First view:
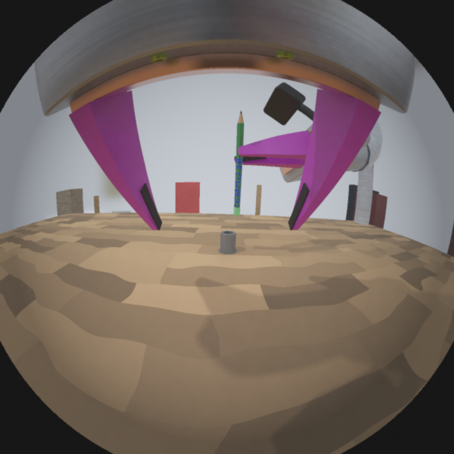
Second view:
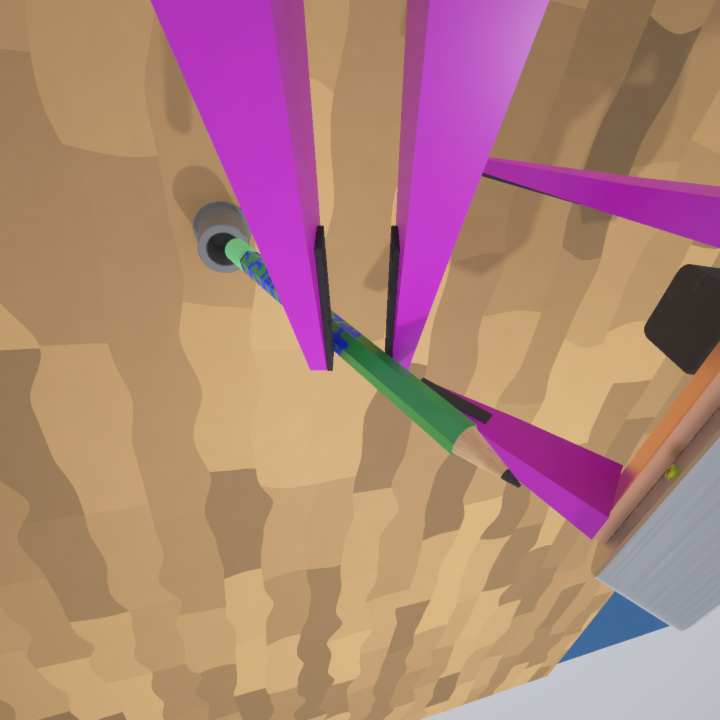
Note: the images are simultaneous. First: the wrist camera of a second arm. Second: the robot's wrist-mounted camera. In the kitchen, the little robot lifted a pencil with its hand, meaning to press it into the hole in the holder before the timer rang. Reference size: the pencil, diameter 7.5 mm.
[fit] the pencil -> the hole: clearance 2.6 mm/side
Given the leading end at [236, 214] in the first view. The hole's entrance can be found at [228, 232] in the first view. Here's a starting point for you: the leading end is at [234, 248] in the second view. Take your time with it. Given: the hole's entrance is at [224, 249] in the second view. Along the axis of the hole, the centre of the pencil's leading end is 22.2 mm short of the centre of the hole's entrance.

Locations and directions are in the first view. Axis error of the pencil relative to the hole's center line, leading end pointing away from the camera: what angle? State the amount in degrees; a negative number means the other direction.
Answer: 22

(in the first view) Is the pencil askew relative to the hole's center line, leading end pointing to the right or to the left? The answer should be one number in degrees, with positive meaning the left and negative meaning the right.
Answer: 0

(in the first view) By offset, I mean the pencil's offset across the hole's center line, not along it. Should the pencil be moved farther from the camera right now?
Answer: Yes

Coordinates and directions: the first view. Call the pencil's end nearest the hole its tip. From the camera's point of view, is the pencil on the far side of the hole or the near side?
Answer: The near side
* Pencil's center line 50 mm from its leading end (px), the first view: [238, 172]
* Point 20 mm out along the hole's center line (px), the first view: [229, 216]
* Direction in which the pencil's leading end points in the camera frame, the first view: [-0.02, 0.82, 0.57]
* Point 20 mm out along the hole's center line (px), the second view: [226, 270]
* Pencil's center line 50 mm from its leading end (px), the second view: [318, 318]
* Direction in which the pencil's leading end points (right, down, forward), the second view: [-0.61, -0.52, 0.60]
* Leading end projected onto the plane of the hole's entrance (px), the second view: [231, 227]
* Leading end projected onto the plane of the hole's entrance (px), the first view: [235, 233]
